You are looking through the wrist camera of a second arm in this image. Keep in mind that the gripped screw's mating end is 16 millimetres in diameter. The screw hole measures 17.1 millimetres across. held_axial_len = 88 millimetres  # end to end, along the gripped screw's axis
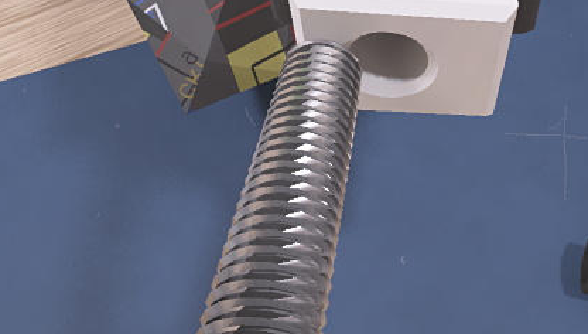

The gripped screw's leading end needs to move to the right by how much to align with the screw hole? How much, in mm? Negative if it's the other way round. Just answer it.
+13

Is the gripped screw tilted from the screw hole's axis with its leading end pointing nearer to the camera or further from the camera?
Further

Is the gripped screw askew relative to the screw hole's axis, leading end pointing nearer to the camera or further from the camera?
Further
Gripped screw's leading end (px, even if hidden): (324, 68)
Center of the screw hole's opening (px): (387, 66)
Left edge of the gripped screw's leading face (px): (287, 62)
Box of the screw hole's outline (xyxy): [345, 39, 428, 91]
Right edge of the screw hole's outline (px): (427, 72)
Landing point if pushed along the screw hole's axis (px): (325, 61)
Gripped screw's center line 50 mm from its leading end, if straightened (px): (279, 322)
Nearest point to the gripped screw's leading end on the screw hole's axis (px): (386, 73)
